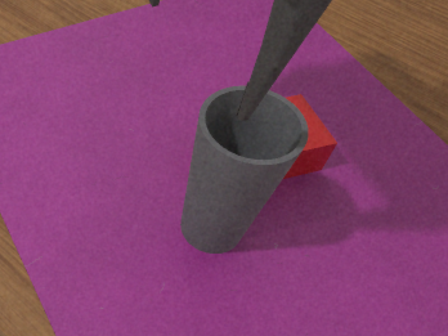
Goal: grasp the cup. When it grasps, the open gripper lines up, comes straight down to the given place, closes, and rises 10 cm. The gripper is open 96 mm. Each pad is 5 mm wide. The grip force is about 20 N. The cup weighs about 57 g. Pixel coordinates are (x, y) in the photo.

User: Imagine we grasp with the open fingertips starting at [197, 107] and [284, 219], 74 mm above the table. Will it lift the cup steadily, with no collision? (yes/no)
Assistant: yes
